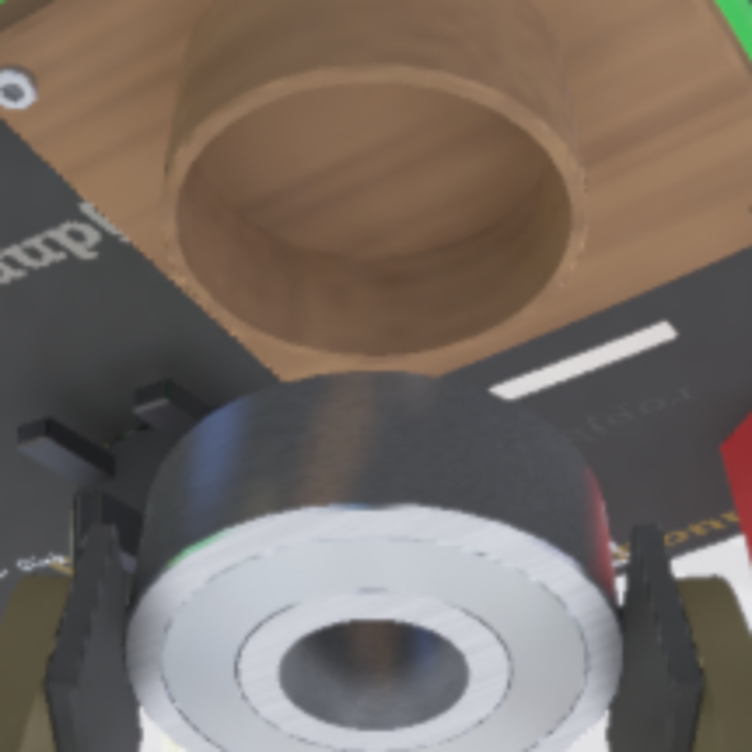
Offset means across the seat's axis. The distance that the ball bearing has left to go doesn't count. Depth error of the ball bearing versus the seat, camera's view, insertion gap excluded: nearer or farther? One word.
farther
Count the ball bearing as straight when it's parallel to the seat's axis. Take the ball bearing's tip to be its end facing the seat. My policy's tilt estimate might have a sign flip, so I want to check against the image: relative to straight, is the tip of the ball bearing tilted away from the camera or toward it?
The tip is tilted away from the camera.
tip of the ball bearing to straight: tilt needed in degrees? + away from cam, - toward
-11.9°
